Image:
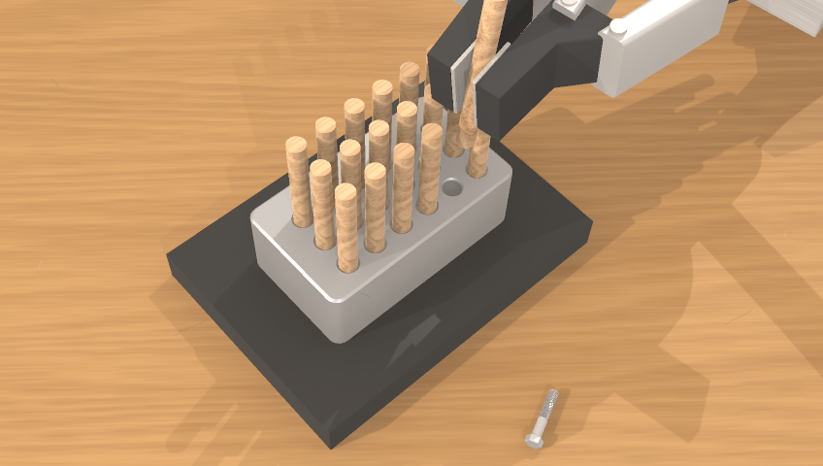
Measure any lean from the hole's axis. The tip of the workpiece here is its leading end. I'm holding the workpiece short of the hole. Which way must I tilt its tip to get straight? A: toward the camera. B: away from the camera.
B
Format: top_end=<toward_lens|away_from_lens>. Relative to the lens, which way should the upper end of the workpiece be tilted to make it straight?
top_end=toward_lens
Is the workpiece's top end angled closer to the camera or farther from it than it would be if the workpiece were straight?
It's angled farther from the camera.
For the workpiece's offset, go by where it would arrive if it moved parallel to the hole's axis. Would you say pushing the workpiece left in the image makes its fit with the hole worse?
No
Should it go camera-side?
No.
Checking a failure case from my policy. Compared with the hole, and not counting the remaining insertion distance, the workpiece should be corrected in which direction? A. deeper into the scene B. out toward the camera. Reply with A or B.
A
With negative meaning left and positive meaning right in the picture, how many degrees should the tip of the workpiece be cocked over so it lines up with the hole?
4°
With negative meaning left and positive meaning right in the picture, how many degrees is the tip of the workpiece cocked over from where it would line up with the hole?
-4°
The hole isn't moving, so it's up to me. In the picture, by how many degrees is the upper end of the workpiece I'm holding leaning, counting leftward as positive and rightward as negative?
-4°
